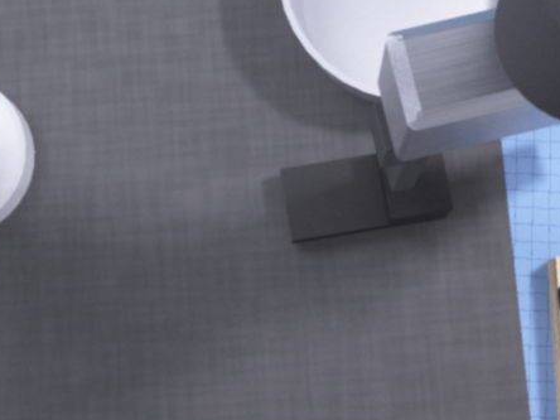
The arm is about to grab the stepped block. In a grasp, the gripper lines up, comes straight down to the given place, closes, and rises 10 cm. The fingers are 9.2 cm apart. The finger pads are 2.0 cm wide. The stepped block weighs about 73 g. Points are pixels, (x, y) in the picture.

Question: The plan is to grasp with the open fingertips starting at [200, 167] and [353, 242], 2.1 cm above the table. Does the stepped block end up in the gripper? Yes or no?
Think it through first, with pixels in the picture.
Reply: Way in: clear.
Between the pads: nothing. They close 0.5 cm short of it.
Answer: No
